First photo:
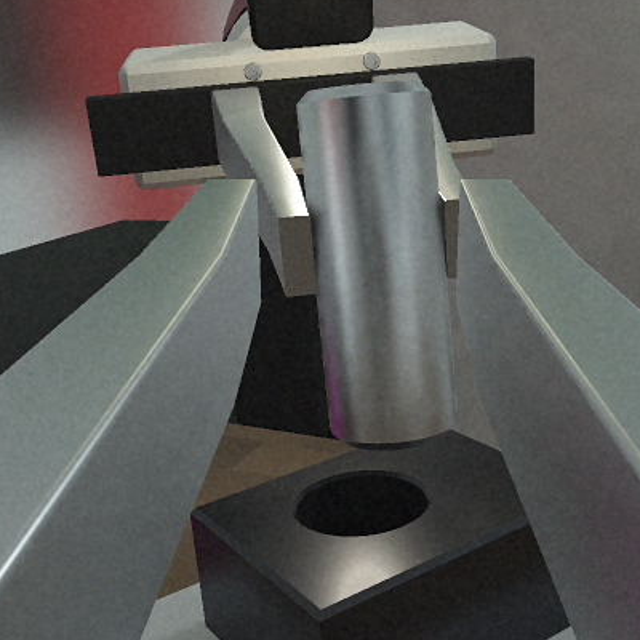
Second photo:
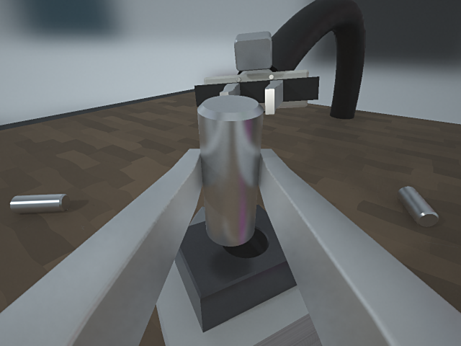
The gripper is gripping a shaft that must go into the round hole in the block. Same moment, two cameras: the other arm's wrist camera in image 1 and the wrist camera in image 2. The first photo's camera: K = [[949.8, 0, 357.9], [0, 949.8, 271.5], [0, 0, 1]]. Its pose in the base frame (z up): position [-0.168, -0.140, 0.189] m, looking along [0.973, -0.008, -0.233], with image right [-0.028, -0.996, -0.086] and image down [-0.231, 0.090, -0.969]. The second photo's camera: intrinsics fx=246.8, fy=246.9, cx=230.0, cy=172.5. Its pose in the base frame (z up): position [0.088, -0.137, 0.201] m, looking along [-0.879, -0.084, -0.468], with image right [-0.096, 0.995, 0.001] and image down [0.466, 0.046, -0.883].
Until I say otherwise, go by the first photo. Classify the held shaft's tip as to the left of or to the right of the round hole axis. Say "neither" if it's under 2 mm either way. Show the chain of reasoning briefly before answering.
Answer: Tip at (395, 432), round hole at (361, 501)
Gap along the axis ≈ 10.4 mm
Pushed straight in, it lands at (399, 484)
Its miss has a component of 39.3 px to the right
Scale that way ≈ 5.46 px/mm
Offset = 39.3 / 5.46 = 7.2 mm
Answer: Right

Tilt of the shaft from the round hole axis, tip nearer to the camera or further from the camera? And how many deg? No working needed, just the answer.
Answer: 5° nearer

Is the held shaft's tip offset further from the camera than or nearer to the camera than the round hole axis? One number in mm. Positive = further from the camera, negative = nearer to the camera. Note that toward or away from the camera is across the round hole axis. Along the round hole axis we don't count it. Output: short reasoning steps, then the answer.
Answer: The first photo: tip at (395, 432), round hole at (361, 501)
The second photo: tip at (230, 230), round hole at (245, 239)
Let g be the gap along the axis, d the offset away from the first photo's camera, and s the offset to the right in the first photo
s ≈ 7.2 mm
In the first photo it looks 11.5 mm out along the axis: 0.89 g + 0.45 d - 0.01 s = 11.5
In the second photo it looks 4.2 mm out along the axis: 0.73 g - 0.68 d + 0.02 s = 4.2
Solving: g = 10.4 mm, d = 5.2 mm
Answer: 5.2
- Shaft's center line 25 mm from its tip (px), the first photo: (382, 298)
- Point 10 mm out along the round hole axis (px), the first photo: (356, 449)
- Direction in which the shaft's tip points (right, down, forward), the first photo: [0.10, 0.99, 0.14]
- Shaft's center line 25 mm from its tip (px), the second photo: (230, 189)
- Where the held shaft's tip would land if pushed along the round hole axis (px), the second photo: (230, 245)
